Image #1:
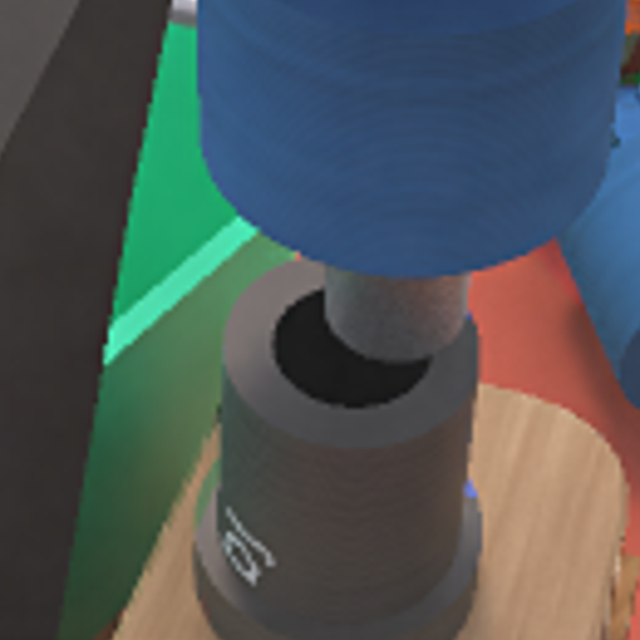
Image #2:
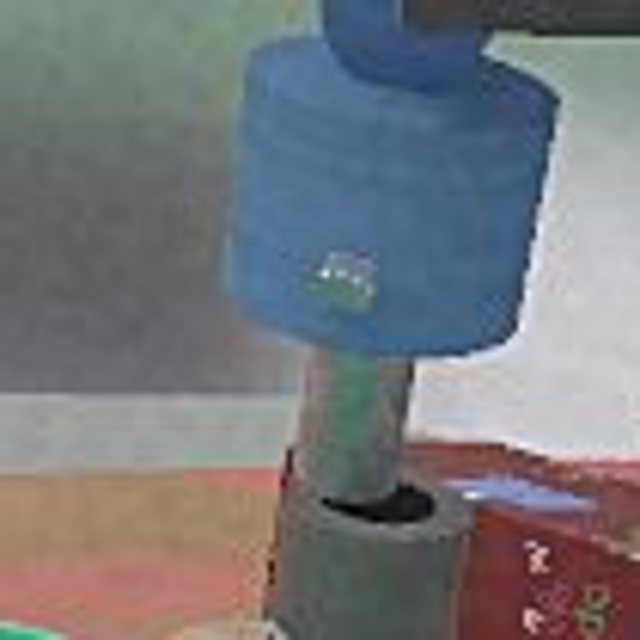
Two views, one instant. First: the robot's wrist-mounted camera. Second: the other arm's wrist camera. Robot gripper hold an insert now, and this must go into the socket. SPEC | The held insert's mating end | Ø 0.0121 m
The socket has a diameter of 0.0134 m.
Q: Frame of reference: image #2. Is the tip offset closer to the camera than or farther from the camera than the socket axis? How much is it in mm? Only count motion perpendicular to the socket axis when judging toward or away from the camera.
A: Farther, 2.9 mm
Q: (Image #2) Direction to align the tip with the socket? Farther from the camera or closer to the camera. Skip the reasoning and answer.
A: Closer
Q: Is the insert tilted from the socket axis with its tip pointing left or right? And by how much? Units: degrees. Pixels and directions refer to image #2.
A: Left, 1°
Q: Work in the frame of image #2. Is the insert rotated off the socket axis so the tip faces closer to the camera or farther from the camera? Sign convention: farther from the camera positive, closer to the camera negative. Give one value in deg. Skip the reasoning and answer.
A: 1
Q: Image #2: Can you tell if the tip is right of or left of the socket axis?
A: Left
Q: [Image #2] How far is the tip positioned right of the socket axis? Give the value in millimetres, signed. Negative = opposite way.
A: -4.2
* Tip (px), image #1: (395,309)
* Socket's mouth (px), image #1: (352,344)
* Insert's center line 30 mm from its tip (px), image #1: (409,38)
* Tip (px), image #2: (343,481)
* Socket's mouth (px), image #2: (378,500)
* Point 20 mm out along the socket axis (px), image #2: (402,326)
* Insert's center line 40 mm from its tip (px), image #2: (397,123)
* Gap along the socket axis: 0.5 mm
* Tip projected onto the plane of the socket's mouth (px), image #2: (343,485)
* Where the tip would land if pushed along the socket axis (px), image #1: (394,313)
